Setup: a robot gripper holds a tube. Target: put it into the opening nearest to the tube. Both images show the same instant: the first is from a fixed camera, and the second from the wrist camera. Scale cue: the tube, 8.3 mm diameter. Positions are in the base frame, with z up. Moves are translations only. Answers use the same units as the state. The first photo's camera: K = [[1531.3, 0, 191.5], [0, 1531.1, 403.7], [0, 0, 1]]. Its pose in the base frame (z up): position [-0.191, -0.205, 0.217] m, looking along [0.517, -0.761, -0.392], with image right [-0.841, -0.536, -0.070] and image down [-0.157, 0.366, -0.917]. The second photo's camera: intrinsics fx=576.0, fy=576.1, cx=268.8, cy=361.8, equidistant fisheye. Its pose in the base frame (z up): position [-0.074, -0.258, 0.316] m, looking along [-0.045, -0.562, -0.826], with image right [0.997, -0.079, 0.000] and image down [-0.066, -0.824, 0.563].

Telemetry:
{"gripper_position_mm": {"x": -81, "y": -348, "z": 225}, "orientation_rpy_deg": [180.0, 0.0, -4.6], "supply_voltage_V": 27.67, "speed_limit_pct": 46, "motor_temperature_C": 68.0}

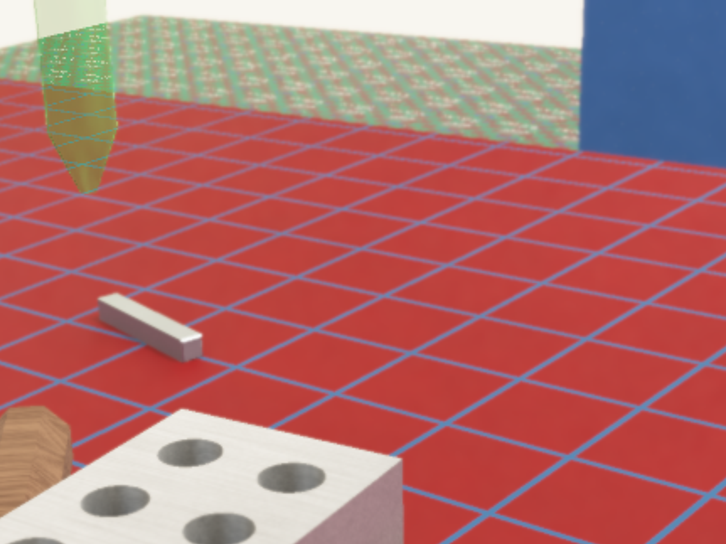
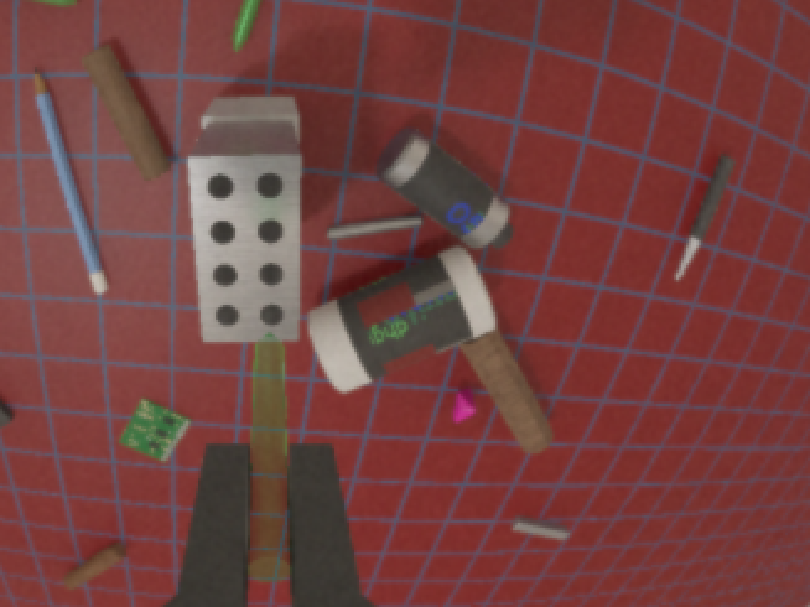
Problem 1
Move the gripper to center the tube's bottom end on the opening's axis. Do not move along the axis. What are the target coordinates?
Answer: {"x": -80, "y": -348, "z": 225}

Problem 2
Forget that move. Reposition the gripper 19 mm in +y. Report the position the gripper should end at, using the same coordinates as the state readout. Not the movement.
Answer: {"x": -81, "y": -329, "z": 225}
